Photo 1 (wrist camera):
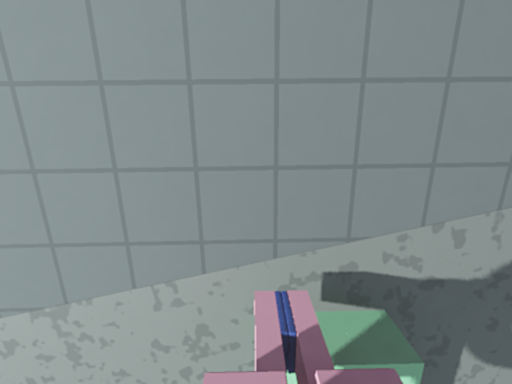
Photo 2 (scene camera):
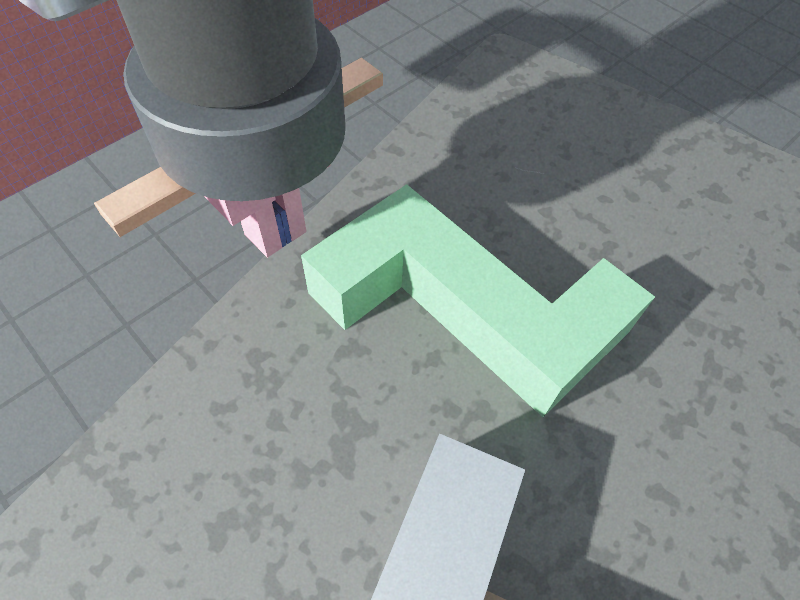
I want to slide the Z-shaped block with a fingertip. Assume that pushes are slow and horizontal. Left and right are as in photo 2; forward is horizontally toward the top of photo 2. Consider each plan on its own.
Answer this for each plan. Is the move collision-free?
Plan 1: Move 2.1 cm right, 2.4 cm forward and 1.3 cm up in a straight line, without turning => Yes
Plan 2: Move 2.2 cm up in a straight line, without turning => Yes
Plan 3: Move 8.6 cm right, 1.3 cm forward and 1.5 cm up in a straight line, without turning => No
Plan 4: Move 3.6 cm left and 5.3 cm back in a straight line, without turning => Yes
